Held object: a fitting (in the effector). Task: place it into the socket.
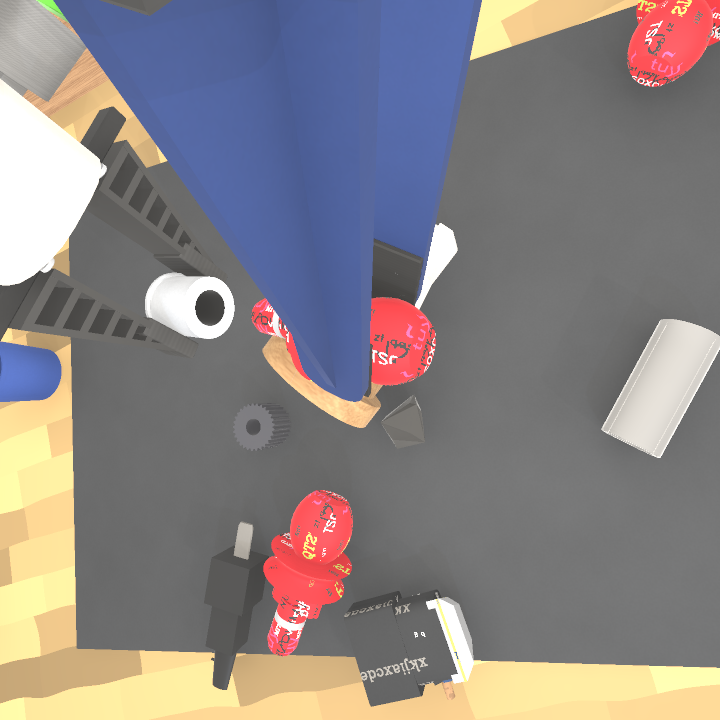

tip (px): (262, 314)
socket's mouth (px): (210, 308)
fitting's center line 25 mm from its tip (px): (310, 324)
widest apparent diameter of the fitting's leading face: 28 px
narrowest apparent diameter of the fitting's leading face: 21 px
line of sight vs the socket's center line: 39°
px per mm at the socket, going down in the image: 2.4
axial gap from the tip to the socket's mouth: 27.9 mm
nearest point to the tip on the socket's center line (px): (259, 311)
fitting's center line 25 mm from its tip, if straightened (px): (313, 318)
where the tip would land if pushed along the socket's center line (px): (213, 310)
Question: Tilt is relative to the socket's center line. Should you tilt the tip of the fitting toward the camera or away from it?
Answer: toward
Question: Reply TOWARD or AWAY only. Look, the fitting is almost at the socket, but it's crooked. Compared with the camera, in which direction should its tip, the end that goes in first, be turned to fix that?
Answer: TOWARD
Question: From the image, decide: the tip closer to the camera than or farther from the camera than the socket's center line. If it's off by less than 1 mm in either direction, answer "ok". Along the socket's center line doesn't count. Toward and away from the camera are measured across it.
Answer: farther
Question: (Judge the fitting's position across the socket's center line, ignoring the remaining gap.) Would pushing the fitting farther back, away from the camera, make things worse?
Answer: Yes
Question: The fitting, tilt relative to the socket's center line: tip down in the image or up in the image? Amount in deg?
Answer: 5° up
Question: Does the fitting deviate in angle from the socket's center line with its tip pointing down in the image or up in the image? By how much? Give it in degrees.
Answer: 5° up
